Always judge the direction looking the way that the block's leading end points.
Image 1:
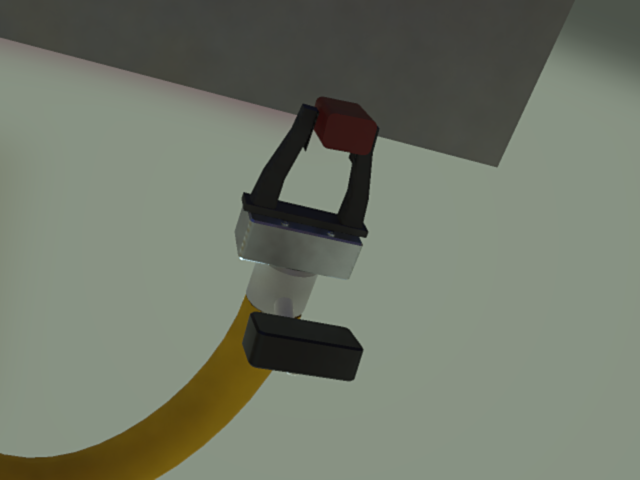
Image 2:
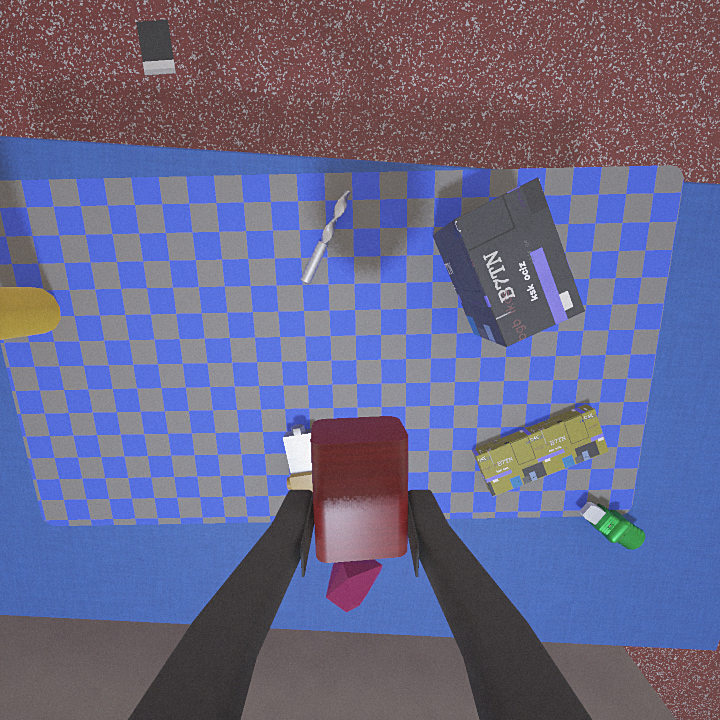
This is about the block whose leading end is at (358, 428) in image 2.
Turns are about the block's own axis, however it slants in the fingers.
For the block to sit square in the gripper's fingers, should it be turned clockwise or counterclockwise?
counterclockwise
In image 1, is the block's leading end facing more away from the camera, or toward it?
toward
